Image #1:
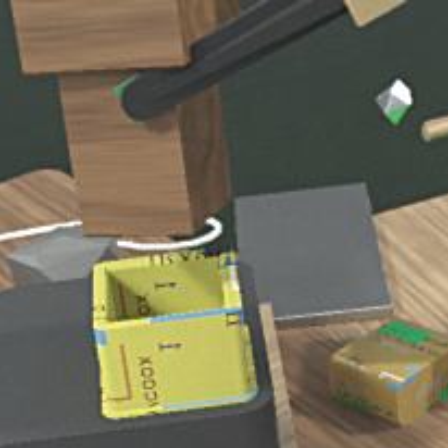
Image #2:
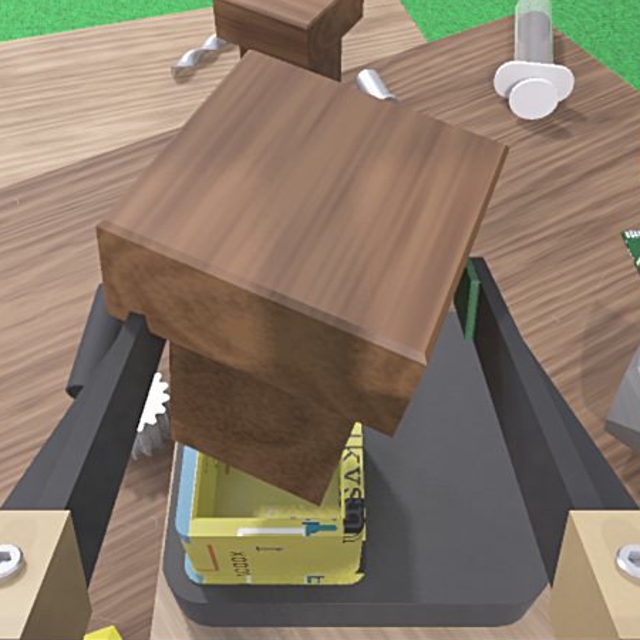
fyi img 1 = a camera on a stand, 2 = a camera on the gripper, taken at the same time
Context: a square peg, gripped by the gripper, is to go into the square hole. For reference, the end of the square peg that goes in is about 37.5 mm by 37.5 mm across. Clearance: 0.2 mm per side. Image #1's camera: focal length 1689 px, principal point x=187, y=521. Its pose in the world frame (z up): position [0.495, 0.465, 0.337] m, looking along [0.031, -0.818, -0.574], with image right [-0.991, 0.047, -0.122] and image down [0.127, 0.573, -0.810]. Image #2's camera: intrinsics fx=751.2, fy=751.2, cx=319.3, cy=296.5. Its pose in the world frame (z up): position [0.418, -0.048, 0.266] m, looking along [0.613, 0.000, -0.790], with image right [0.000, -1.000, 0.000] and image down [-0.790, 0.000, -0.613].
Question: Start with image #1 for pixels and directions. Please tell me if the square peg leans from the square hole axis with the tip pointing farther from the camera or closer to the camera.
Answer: Closer

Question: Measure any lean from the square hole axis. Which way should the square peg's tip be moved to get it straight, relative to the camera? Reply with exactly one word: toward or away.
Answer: away

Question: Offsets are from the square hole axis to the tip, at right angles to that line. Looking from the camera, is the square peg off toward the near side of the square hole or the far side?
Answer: Far side

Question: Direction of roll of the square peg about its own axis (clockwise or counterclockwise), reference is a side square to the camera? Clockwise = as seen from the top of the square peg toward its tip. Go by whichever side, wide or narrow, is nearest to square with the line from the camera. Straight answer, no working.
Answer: Clockwise

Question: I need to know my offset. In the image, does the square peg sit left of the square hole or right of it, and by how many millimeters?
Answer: Right of it, 1.3 mm

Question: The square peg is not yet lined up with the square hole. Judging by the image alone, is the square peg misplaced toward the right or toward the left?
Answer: Toward the right

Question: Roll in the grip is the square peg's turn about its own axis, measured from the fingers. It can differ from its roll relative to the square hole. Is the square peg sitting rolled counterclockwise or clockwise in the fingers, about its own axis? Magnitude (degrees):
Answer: 22 degrees clockwise

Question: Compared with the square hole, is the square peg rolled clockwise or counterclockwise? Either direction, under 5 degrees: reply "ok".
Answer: Clockwise
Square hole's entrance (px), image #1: x=165, y=286
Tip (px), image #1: x=159, y=218
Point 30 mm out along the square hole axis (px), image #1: x=153, y=203
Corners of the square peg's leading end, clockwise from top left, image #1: x=86, y=236, x=129, y=201, x=229, y=200, x=191, y=235
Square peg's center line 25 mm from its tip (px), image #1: x=148, y=141
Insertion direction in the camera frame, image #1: [0.12, 0.81, 0.57]
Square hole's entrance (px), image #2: x=273, y=448
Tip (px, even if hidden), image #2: x=277, y=409
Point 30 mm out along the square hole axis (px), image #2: x=266, y=391
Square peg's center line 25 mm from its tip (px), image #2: x=289, y=353
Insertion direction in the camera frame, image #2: [0.00, 0.61, 0.79]
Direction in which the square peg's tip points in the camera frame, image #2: [-0.14, 0.61, 0.78]
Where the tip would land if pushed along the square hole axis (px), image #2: x=281, y=452
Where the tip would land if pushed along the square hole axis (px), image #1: x=168, y=283
